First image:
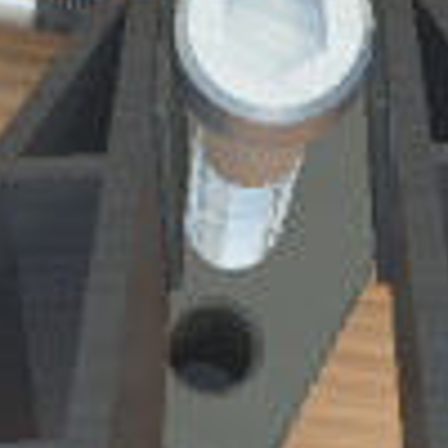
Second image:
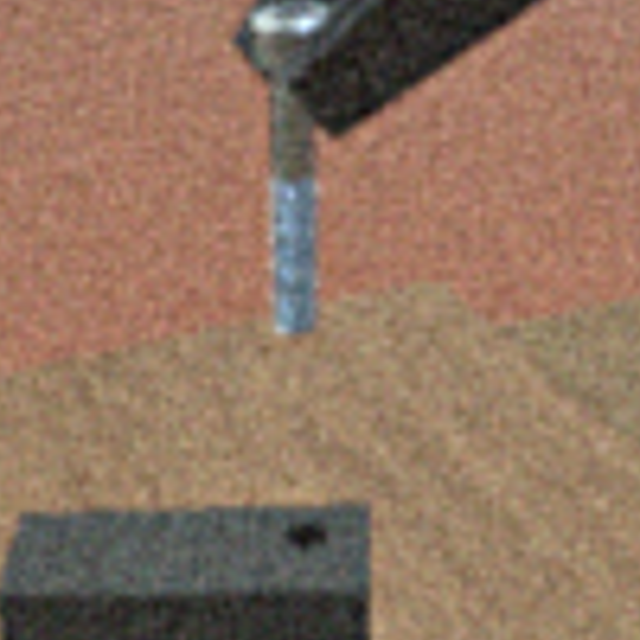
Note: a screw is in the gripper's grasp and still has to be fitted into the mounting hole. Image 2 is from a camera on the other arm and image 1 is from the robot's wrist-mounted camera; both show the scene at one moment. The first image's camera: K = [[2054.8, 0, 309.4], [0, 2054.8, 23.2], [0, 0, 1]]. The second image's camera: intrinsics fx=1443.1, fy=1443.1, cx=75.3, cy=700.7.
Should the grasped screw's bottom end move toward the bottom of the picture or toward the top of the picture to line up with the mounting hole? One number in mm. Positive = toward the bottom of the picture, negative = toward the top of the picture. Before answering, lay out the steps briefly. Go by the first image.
Bottom at (232, 225), mounting hole at (210, 346)
Gap along the axis ≈ 43.3 mm
Pushed straight in, it lands at (210, 333)
Its miss has a component of 13.1 px toward the top of the picture
Scale that way ≈ 9.48 px/mm
Offset = 13.1 / 9.48 = 1.4 mm
Final answer: 1.4
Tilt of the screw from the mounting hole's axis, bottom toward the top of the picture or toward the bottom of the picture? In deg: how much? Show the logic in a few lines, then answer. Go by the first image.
Bottom at (232, 225)
50 mm back along its center line: (274, 29)
If it were straight, that would be at (274, 15)
The difference has a component of 13.5 px toward the bottom of the picture
At about 15.05 px/mm, that's 13.5 / 15.05 = 0.9 mm
Its upper end leans asin(0.9 / 50) = 1° that way, so its bottom points toward the top of the picture
Final answer: 1° up
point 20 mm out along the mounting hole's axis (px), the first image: (219, 303)
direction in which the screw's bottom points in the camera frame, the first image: [-0.09, 0.34, 0.94]
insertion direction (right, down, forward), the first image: [-0.09, 0.35, 0.93]
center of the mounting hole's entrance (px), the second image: (308, 533)
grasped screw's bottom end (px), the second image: (295, 326)
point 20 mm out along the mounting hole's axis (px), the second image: (305, 441)
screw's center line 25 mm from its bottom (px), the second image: (293, 183)
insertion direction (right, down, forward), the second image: [0.12, 0.77, 0.62]
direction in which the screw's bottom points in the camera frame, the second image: [0.11, 0.78, 0.62]
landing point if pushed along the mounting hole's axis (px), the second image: (301, 535)
